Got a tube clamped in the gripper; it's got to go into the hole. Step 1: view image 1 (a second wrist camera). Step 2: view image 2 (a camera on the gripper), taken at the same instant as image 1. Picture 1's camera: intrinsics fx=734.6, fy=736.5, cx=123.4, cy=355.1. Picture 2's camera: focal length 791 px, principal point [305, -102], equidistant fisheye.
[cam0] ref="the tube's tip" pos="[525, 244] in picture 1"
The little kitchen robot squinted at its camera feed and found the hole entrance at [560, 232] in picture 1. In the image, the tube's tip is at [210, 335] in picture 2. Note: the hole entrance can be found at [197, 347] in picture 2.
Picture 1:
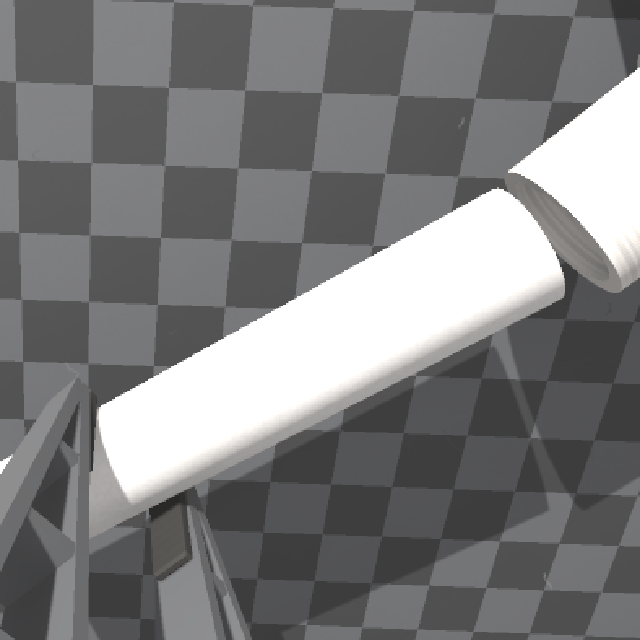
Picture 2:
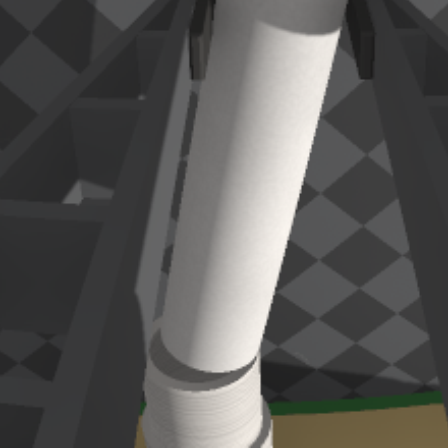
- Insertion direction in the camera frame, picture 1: [0.73, -0.62, -0.29]
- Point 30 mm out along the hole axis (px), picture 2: [186, 239]
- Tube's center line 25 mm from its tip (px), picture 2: [229, 246]
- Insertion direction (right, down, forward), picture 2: [0.00, 0.97, 0.25]
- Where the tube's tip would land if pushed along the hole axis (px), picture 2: [212, 353]
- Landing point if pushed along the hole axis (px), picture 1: [556, 220]
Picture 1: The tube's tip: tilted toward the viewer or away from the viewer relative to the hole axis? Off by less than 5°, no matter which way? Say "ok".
Away
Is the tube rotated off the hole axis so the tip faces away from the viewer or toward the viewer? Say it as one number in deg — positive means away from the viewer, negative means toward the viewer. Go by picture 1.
6
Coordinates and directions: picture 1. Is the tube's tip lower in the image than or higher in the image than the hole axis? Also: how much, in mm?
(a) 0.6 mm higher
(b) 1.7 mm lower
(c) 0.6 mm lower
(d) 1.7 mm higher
d
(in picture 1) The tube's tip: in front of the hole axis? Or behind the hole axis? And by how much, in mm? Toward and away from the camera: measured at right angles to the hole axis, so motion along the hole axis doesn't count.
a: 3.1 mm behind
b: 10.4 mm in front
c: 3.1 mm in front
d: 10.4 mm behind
c
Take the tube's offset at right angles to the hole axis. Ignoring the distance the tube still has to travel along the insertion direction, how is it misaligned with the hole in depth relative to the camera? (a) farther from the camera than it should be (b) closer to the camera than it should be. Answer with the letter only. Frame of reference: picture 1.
b
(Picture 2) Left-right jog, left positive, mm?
2.8 mm
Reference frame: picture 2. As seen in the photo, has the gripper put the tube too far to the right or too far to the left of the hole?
It has put it too far to the right.
